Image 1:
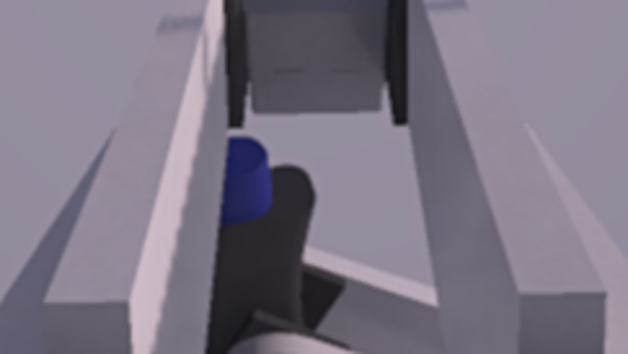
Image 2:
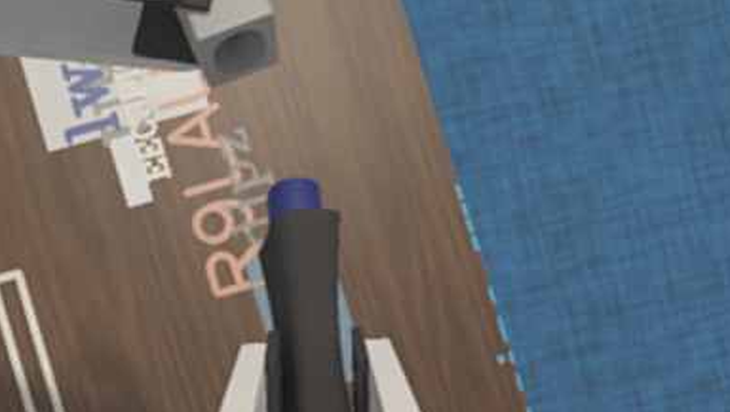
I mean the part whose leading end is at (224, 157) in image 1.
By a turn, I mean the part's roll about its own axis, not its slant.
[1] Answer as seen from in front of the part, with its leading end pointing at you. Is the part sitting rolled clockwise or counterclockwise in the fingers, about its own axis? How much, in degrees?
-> 13 degrees counterclockwise
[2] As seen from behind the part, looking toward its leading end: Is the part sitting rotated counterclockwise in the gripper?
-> no
